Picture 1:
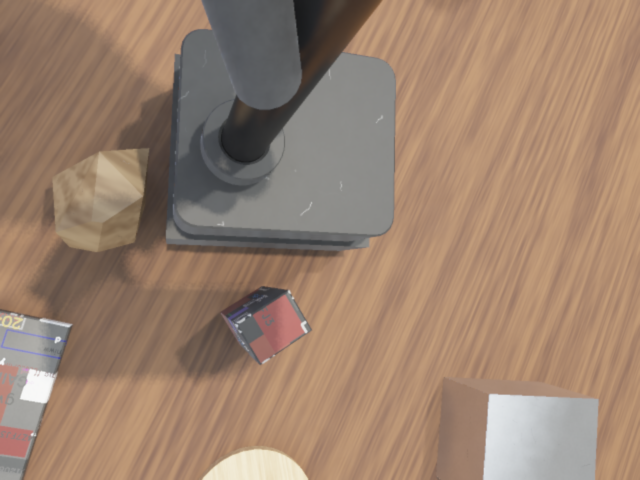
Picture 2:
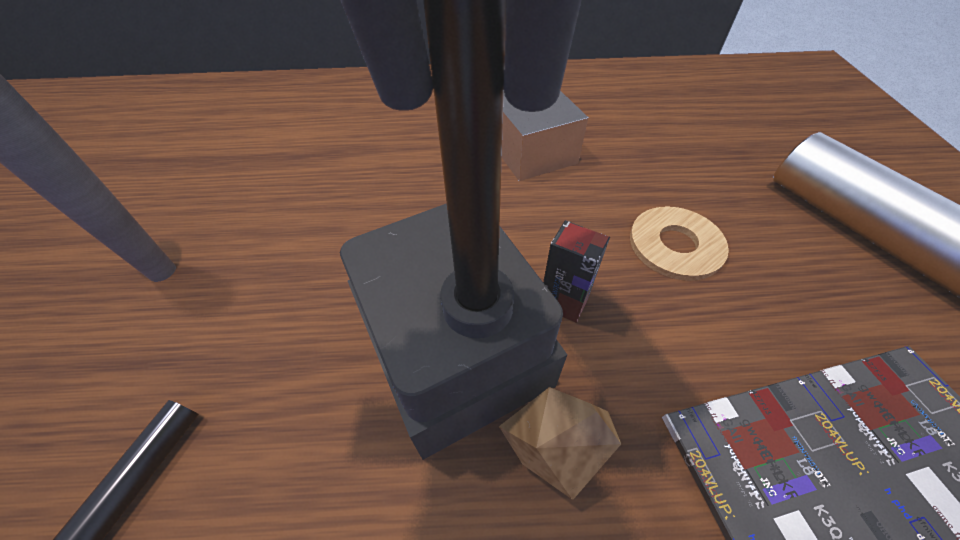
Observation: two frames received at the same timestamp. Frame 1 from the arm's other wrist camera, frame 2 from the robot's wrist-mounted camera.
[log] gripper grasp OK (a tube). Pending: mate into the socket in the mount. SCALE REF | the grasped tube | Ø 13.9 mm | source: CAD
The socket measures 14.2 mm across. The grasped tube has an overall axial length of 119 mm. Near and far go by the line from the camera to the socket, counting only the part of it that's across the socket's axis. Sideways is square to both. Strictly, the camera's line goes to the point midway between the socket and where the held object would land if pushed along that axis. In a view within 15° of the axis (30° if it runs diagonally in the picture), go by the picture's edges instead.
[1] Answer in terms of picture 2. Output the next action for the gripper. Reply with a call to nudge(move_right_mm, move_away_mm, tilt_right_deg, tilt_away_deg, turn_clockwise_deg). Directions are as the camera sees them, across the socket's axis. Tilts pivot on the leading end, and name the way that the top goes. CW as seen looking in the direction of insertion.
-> nudge(0.0, 0.0, 0, 0, 0)
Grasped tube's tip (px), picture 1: (245, 138)
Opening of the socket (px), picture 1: (244, 138)
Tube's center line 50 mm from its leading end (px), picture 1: (280, 74)
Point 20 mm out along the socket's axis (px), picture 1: (256, 119)
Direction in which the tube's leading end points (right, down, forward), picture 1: [-0.30, 0.06, 0.95]
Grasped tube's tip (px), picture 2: (477, 291)
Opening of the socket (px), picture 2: (477, 292)
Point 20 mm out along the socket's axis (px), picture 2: (475, 254)
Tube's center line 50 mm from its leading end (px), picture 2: (472, 175)
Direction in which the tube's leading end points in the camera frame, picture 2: [0.02, 0.60, 0.80]
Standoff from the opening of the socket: 0.2 mm
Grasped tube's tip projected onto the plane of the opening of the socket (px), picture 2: (477, 292)
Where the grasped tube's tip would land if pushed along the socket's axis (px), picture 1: (245, 138)
